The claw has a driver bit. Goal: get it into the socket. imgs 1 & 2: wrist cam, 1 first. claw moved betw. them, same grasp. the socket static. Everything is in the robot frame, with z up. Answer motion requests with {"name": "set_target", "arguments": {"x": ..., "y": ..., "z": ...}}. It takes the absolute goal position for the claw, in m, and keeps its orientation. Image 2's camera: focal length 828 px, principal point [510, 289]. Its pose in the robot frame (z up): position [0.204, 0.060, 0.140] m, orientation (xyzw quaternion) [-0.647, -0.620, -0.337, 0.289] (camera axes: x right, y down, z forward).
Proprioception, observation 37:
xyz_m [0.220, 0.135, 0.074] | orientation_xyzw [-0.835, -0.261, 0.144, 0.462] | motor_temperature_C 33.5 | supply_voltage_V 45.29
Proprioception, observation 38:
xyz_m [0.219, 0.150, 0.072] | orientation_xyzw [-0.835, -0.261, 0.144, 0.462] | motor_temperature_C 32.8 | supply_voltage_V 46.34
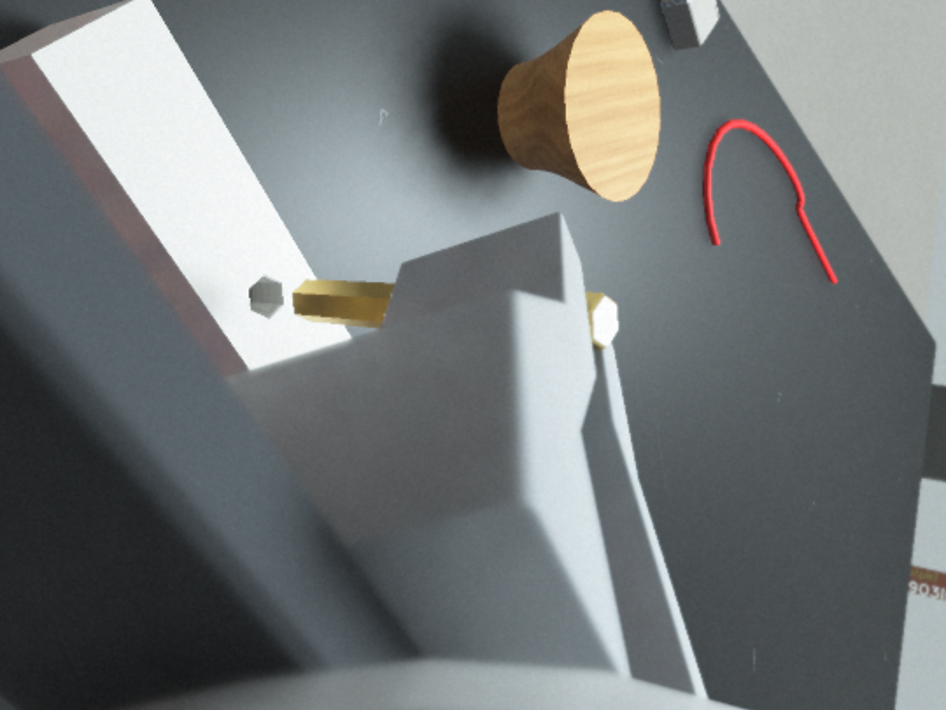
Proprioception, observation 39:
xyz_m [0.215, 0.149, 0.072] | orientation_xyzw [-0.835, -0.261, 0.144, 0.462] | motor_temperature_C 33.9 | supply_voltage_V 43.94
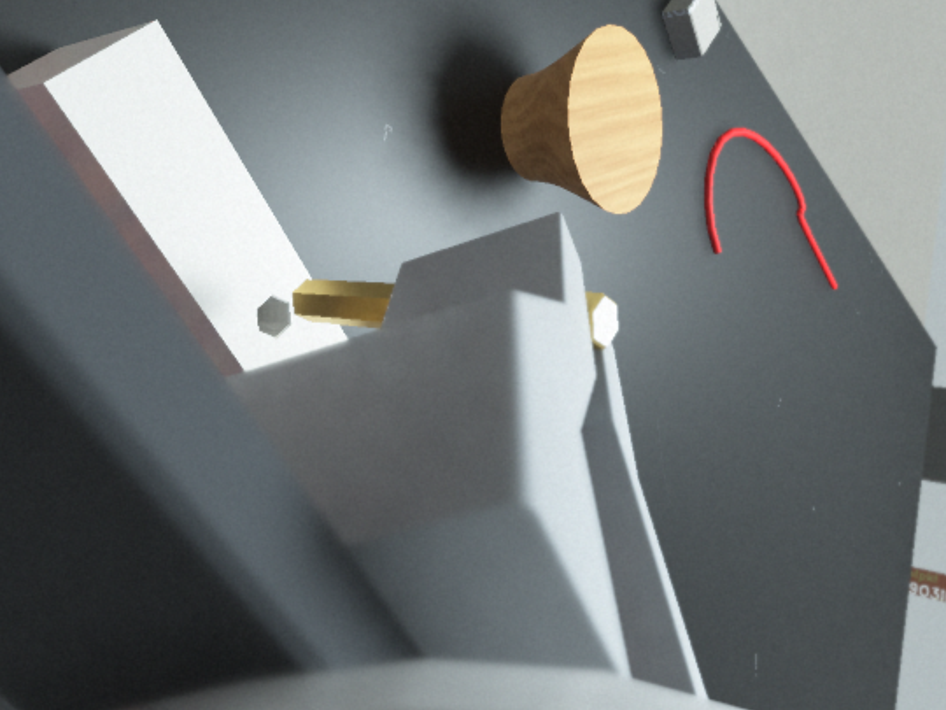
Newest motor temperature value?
33.9 C
